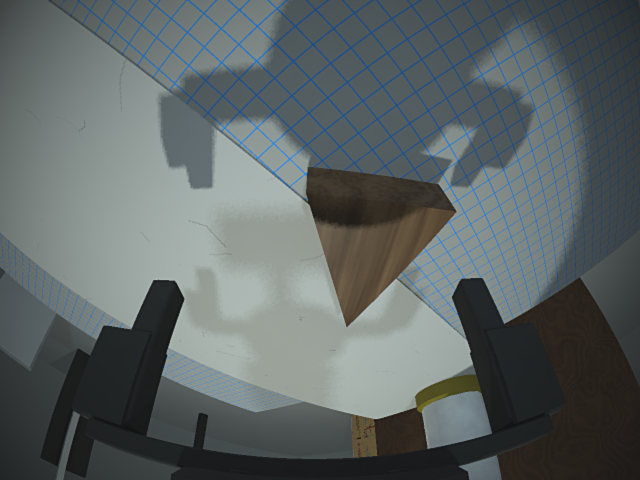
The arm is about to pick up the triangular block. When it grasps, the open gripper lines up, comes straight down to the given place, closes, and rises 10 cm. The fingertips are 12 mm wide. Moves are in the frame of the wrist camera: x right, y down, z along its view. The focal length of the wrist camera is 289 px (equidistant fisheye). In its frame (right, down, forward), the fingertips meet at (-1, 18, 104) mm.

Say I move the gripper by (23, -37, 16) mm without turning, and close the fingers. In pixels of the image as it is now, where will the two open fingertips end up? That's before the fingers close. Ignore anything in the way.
(246, 197) and (481, 200)

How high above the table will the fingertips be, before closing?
9 mm

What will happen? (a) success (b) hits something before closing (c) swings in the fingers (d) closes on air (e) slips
a

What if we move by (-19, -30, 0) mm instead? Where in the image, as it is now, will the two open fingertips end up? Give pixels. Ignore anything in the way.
(144, 213) and (411, 208)

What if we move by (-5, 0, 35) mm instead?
(204, 276) and (414, 276)
